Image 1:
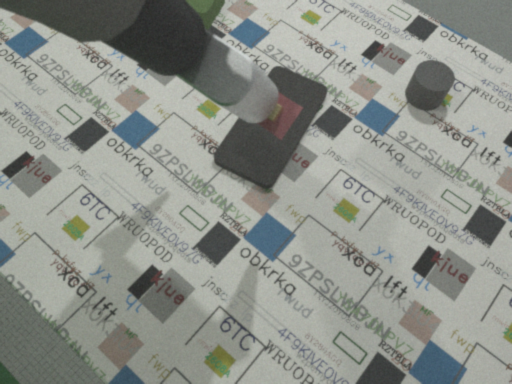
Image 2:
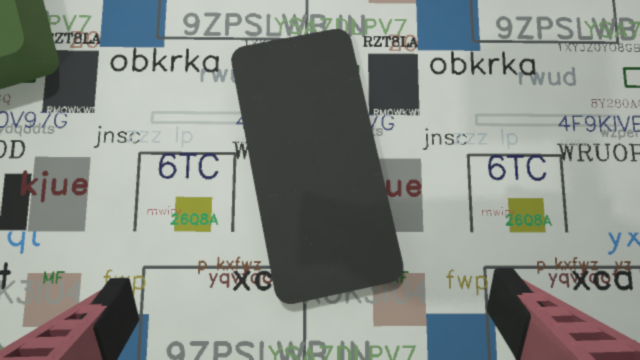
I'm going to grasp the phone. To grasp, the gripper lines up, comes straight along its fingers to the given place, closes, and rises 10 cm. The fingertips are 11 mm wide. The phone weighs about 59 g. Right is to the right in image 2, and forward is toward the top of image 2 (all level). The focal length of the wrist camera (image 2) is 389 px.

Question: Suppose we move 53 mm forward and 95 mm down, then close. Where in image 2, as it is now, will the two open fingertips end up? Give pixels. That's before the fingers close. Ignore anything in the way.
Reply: [225, 158] and [399, 155]

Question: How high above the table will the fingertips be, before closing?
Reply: 11 mm

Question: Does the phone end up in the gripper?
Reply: No.

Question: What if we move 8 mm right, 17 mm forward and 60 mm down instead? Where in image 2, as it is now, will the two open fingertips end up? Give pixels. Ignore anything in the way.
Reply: [225, 230] and [442, 225]
